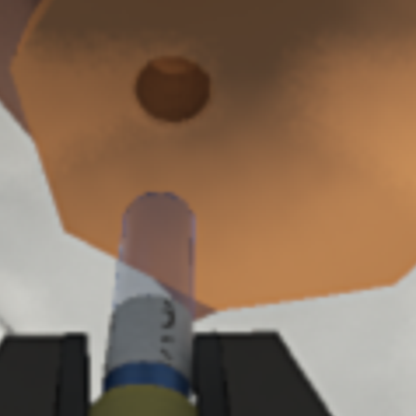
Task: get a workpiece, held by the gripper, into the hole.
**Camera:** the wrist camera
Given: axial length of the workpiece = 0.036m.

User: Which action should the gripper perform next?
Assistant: It's lined up and straight, so slide it straight in.
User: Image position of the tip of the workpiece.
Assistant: (159, 217)
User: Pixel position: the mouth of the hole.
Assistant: (172, 92)
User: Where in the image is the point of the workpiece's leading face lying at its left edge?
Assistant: (127, 214)
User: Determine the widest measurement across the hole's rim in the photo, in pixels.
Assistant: 76
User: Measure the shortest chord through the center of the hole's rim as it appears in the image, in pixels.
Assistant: 65
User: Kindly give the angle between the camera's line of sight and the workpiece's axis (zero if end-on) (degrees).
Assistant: 38
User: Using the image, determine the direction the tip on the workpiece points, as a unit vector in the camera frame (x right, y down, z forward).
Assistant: [0.04, -0.45, 0.89]
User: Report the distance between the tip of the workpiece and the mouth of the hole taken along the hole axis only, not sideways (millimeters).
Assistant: 29.6
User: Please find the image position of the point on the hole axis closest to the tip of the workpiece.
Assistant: (163, 219)
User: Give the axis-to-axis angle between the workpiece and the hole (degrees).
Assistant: 0
